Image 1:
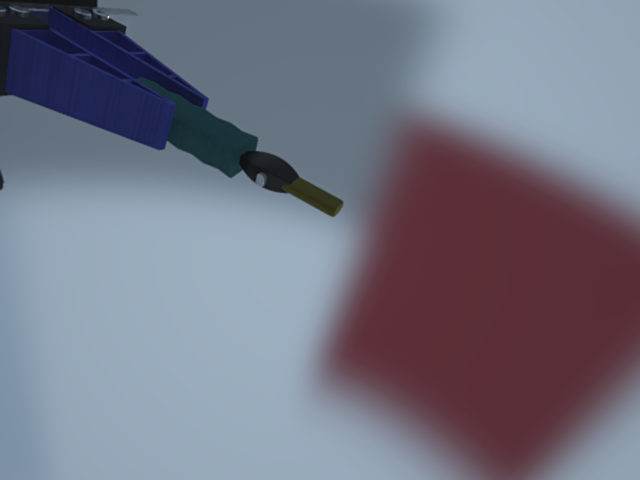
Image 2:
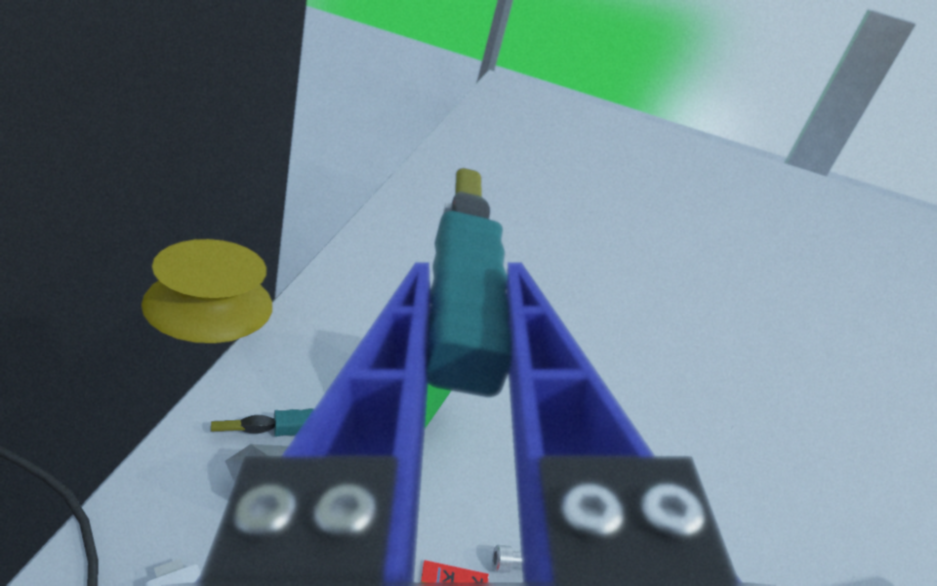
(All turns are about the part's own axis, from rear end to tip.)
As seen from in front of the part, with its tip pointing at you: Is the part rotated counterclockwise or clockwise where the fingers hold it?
Counterclockwise
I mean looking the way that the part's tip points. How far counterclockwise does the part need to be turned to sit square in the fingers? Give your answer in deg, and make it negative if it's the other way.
14
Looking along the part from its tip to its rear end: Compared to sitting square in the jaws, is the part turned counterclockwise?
Yes
